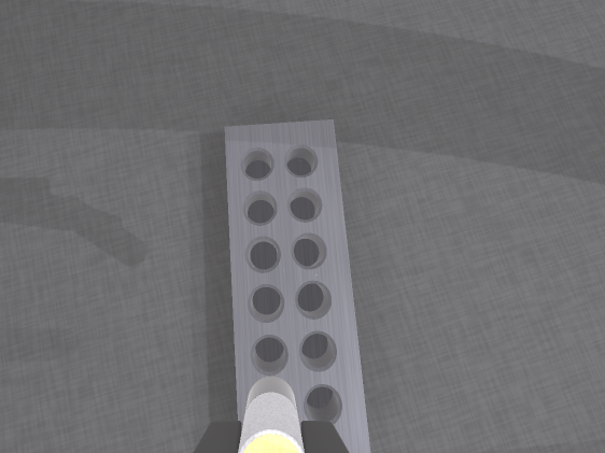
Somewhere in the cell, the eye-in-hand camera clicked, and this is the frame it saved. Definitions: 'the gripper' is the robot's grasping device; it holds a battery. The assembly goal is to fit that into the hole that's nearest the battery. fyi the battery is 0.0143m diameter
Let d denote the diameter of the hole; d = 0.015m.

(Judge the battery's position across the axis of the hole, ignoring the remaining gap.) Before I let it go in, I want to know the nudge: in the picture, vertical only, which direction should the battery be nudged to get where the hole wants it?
Down
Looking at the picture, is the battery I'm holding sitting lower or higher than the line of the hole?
higher
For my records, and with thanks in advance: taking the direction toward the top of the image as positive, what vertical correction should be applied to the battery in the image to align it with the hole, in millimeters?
-1 mm
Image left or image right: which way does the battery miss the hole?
Image right
